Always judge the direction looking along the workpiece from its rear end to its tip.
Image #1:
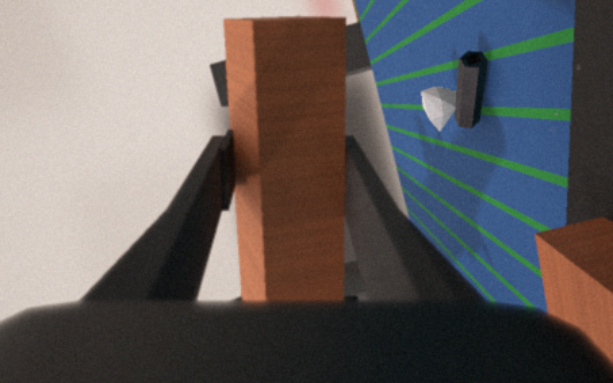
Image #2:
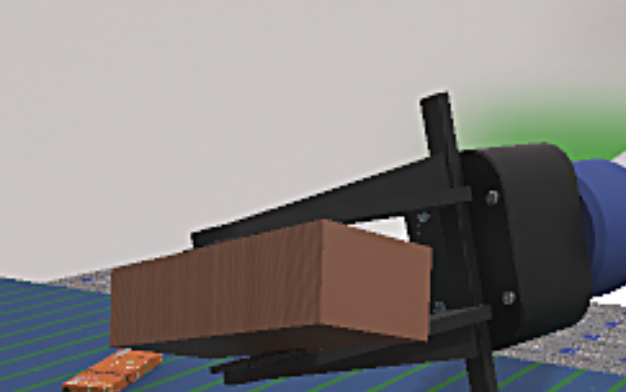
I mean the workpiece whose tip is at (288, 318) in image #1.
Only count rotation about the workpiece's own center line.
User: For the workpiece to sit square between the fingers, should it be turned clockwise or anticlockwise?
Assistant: Clockwise
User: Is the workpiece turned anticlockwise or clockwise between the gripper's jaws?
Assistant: Anticlockwise
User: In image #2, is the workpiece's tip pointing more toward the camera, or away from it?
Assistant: Toward
